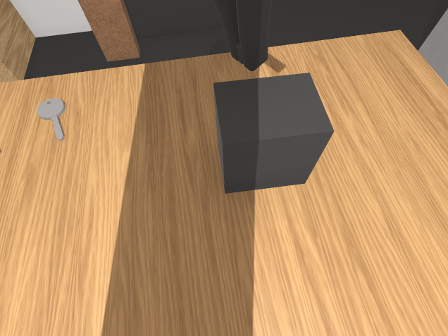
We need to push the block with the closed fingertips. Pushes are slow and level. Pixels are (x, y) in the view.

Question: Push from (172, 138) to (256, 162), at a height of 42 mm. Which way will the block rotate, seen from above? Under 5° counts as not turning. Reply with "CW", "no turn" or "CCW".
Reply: CCW
